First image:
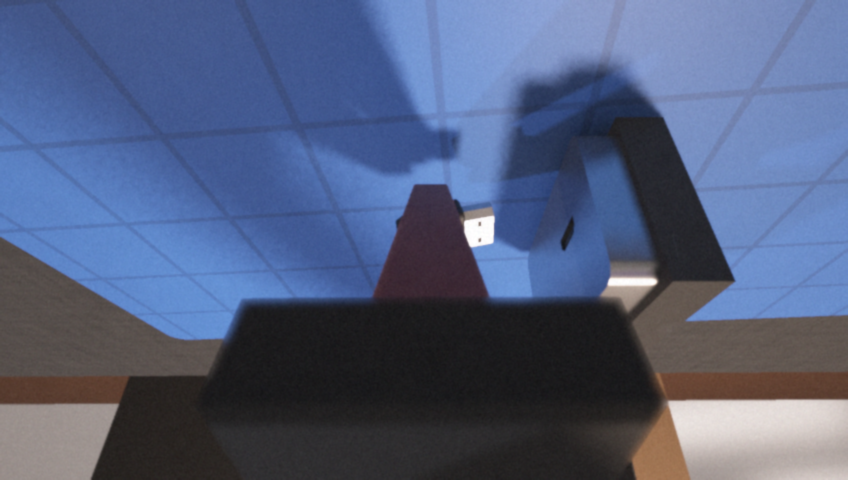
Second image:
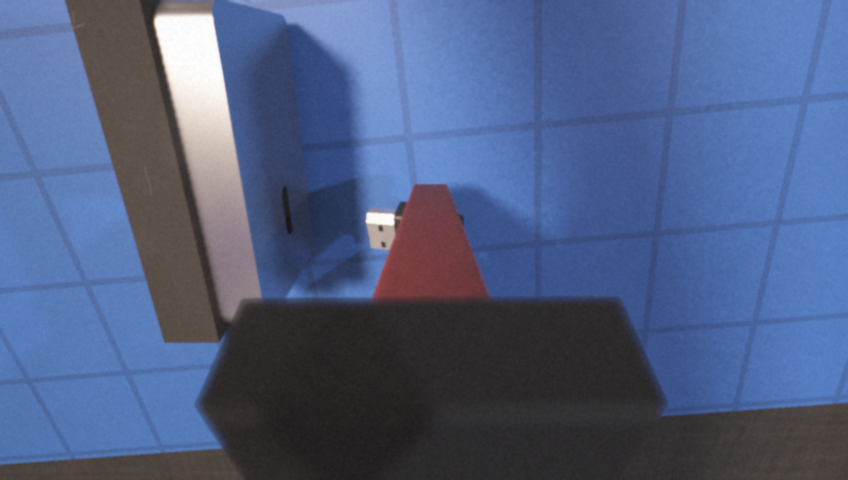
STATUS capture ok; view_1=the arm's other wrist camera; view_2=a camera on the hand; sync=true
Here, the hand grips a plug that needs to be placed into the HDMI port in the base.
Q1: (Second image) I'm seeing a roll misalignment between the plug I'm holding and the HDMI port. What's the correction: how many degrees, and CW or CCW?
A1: 16.9° CW
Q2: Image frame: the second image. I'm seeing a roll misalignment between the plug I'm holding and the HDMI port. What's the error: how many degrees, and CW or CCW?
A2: 16.9° CCW
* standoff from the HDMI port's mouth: 24.3 mm
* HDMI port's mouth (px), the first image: (567, 235)
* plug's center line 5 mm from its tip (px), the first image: (475, 227)
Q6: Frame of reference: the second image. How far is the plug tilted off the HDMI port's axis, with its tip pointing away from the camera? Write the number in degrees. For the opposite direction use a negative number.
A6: 11.2
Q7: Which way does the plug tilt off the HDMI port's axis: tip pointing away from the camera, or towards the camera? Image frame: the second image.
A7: away
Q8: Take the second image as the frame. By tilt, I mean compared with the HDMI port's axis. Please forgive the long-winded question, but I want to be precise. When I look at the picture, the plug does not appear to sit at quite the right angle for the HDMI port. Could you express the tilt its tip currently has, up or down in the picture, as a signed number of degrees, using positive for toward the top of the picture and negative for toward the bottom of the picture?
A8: +4.4°
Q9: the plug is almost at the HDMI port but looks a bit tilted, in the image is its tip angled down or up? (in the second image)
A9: its tip is angled up.
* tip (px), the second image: (370, 230)
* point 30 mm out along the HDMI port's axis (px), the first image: (470, 236)
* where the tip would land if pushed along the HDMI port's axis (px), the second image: (289, 231)
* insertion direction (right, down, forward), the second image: [-1.00, 0.00, 0.00]
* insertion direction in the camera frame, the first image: [1.00, 0.00, 0.00]
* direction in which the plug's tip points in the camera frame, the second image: [-0.98, -0.08, 0.19]
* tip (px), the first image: (491, 224)
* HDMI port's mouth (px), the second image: (287, 211)
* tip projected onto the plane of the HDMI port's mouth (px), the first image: (573, 224)
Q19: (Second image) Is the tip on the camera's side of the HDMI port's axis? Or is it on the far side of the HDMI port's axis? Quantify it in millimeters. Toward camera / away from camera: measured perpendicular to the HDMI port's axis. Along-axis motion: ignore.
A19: 2.1 mm to the far side
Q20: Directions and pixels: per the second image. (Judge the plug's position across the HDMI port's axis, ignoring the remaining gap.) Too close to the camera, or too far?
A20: Too far.
